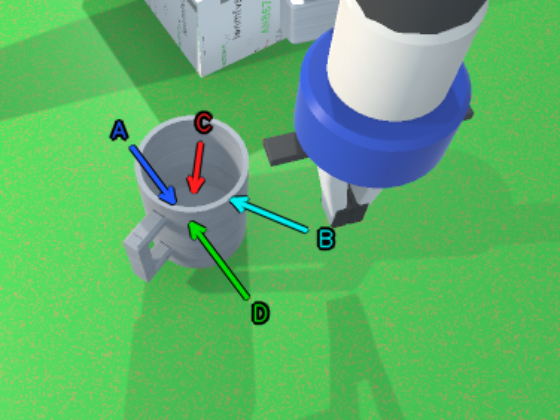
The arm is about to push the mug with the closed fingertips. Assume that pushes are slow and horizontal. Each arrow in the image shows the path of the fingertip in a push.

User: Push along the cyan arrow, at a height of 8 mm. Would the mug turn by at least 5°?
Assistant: Yes
